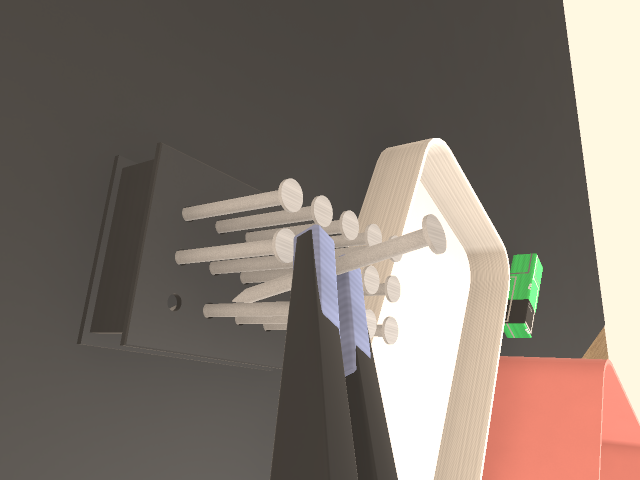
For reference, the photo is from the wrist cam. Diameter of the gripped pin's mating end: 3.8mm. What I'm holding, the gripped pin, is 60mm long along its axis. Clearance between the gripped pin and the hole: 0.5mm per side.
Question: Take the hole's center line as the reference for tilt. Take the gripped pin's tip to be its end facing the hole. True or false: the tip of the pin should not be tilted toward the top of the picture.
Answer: False
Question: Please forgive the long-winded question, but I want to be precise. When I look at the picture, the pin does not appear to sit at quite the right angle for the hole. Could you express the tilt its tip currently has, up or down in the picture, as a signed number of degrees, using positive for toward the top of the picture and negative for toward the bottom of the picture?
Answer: -12°
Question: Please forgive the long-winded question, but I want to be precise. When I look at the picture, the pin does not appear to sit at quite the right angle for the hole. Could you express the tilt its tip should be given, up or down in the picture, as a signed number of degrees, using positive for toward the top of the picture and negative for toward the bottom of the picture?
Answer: +12°
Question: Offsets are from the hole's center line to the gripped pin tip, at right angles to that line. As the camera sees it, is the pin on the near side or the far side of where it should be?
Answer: the far side
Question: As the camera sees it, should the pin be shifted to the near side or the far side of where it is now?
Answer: the near side
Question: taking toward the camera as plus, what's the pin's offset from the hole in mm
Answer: -3.6 mm
